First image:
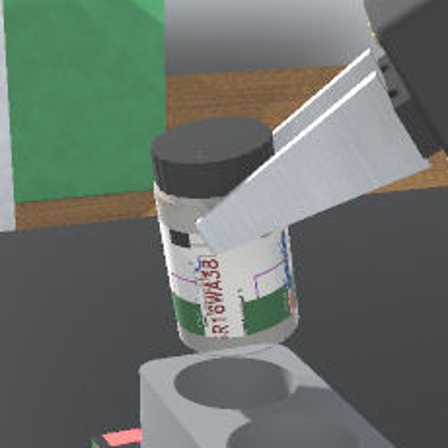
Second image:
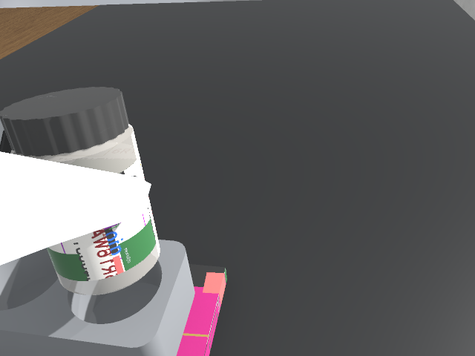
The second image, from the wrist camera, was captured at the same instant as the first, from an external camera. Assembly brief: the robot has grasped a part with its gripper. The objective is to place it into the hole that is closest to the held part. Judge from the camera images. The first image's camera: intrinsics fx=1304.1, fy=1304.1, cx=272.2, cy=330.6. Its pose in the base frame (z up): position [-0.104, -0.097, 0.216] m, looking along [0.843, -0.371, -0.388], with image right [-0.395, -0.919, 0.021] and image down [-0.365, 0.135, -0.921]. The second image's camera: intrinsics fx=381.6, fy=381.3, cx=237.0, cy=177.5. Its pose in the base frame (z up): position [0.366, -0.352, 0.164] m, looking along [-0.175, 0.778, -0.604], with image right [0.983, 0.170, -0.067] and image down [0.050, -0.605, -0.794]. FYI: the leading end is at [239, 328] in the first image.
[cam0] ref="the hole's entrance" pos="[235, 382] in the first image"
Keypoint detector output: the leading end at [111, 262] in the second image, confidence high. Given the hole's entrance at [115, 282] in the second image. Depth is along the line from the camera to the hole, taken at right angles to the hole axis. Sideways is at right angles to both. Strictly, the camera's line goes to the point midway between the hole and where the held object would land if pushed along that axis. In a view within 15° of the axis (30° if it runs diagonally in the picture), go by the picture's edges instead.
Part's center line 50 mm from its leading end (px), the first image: [219, 198]
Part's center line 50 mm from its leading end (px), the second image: [79, 156]
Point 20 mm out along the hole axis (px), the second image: [103, 253]
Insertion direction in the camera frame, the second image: [0.07, 0.79, 0.60]
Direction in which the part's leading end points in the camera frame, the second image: [0.09, 0.89, 0.45]
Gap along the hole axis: 18.0 mm
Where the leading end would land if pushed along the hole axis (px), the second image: [122, 288]
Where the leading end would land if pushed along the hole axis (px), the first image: [238, 375]

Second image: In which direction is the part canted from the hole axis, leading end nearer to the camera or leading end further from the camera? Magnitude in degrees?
Nearer, 9.7 degrees

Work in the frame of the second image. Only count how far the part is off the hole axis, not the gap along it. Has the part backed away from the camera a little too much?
No

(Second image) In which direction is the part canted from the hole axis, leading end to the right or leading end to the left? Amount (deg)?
Left, 4.0 degrees

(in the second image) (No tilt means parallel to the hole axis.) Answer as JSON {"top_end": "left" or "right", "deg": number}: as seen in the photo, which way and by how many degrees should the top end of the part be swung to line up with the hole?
{"top_end": "left", "deg": 4.0}
